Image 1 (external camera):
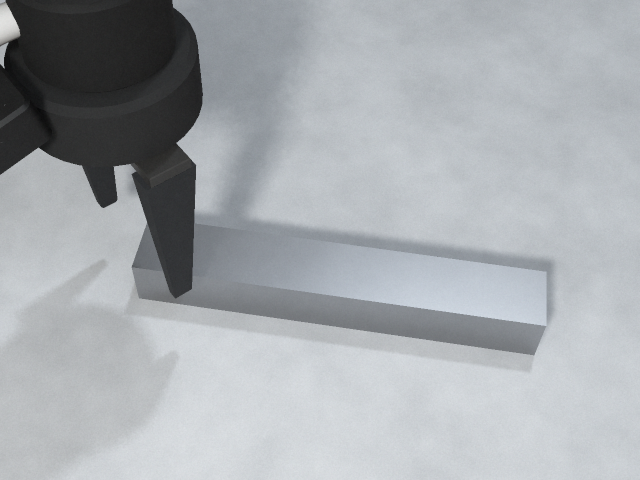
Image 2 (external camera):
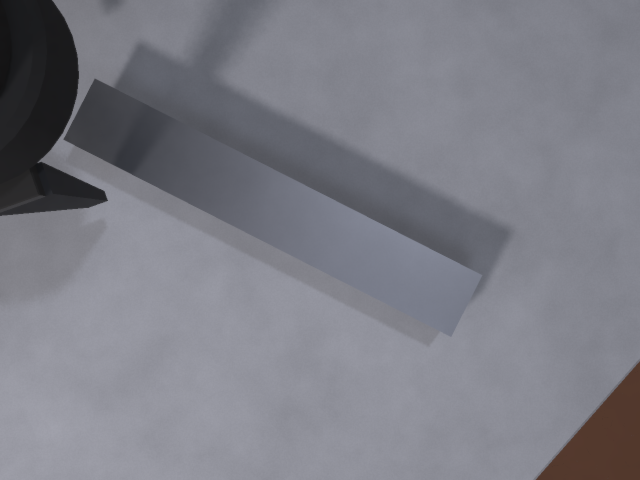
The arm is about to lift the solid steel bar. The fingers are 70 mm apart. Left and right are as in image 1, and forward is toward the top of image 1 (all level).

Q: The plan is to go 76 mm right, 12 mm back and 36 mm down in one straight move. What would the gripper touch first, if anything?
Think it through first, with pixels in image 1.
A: Path of the gripper's tip: (143, 245) to (285, 303)
Height above the table: 41 mm to 5 mm
After 27 mm, a finger hits the solid steel bar at (154, 218).
Answer: The solid steel bar
